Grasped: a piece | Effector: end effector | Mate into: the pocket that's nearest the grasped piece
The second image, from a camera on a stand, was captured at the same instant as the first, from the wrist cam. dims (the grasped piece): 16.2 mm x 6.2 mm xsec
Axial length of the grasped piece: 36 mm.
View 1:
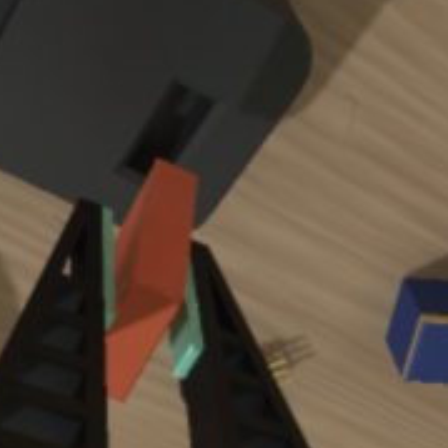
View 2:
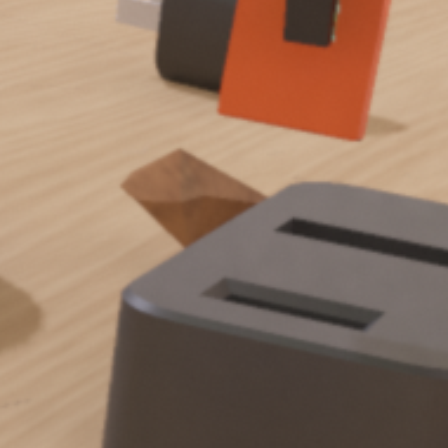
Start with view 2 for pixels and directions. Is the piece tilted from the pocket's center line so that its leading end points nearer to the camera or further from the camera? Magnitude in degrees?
nearer, 9°

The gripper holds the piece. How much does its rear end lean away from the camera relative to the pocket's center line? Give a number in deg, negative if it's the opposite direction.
+9

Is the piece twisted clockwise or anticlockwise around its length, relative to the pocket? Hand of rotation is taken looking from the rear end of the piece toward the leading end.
anticlockwise

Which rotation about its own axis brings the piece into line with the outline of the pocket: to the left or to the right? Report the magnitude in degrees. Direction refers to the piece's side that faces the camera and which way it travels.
left, 6°

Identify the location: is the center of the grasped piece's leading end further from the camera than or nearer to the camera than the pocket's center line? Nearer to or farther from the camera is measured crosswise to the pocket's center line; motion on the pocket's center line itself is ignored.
further

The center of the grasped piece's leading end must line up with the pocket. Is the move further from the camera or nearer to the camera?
nearer
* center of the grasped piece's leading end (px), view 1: (153,212)
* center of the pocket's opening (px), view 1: (170,138)
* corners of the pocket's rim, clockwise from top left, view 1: (179,86), (217,105), (161,188), (124,170)
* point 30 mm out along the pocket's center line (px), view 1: (185,235)
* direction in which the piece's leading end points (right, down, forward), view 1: [0.15, -0.45, 0.88]
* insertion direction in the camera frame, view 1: [0.01, -0.53, 0.85]
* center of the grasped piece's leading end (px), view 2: (290,128)
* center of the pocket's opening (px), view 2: (293,303)
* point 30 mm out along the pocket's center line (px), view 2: (331,45)
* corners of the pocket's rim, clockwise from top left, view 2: (213,295), (232,282), (372,312), (357,326)
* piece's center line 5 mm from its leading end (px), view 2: (298,85)
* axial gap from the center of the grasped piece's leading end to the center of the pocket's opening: 20 mm
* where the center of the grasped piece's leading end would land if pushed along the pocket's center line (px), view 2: (266,292)
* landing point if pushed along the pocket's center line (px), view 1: (146,152)

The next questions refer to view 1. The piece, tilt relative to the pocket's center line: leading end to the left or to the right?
right

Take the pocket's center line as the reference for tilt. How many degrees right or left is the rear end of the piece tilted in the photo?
7° left.

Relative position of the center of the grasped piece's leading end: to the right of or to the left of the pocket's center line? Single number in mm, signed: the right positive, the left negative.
-4

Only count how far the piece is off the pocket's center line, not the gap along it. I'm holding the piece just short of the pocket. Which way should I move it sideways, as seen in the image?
Right.
